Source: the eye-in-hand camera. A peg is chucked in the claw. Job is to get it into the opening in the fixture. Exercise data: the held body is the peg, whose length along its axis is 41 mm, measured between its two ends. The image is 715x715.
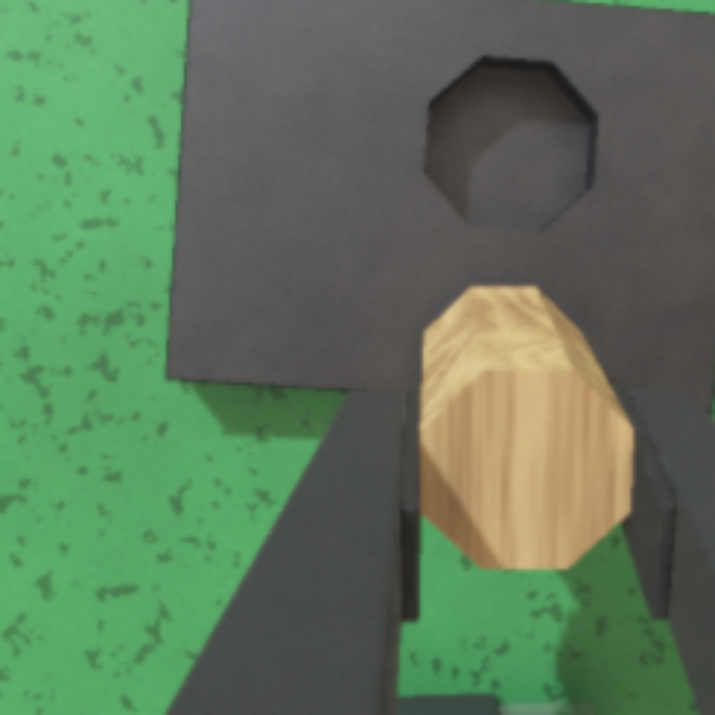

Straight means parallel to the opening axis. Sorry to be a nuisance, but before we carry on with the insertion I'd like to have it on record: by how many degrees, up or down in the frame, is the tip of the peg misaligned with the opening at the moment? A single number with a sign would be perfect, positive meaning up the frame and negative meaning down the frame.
+11°

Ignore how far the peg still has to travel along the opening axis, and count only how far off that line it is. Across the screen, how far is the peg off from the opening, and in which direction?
1.5 mm to the left

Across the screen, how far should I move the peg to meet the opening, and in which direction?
1.5 mm to the right

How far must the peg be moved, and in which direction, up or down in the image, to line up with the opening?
31.8 mm up

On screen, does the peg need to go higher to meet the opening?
Yes
